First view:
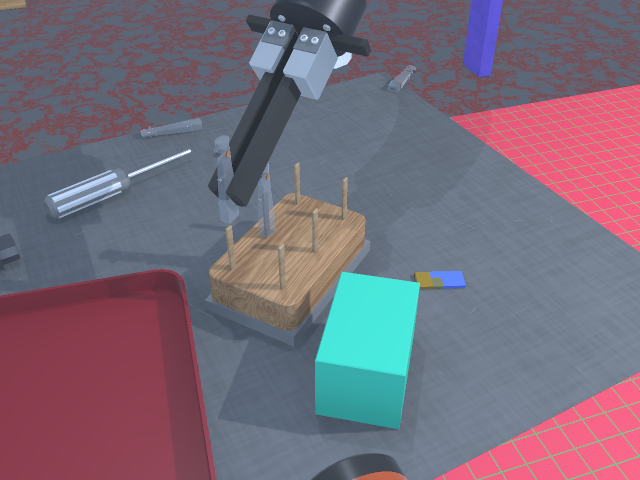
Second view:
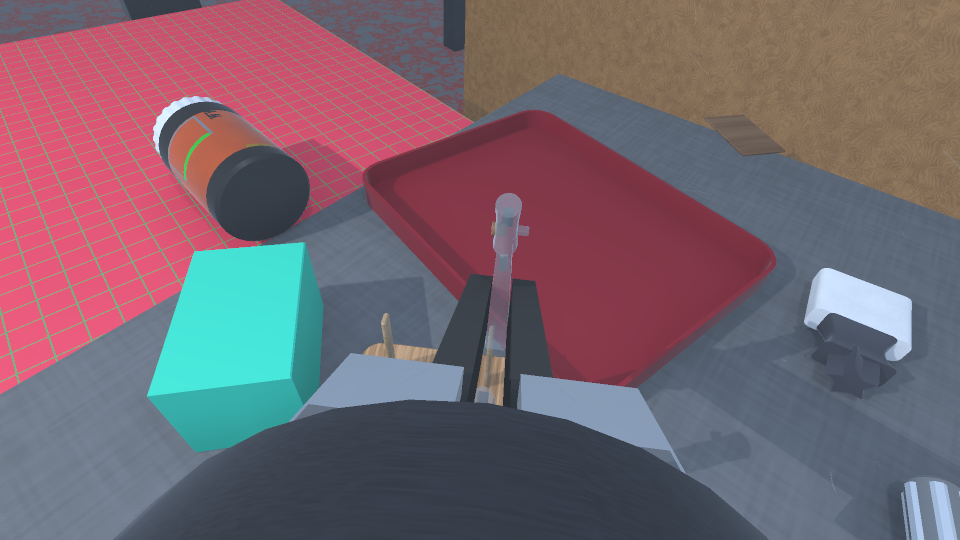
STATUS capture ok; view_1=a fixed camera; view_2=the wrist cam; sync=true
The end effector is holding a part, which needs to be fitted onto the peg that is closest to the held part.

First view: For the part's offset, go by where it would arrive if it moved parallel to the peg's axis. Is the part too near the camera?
No

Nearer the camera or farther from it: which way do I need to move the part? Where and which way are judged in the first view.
Nearer the camera.

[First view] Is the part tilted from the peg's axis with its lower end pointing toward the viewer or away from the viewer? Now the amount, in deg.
Away, 1°
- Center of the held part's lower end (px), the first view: (230, 218)
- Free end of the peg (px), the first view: (228, 226)
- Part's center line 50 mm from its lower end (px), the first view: (223, 151)
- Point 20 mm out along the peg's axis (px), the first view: (225, 201)
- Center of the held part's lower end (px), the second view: (496, 337)
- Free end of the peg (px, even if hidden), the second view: (491, 330)
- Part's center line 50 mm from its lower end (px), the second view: (506, 228)
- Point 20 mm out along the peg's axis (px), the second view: (495, 294)
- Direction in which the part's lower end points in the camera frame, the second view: [-0.03, 0.71, 0.71]
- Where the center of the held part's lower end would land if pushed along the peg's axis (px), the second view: (495, 342)
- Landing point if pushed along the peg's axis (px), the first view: (230, 221)

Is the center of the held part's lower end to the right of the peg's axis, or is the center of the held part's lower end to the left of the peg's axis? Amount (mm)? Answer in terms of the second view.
Right, 2 mm
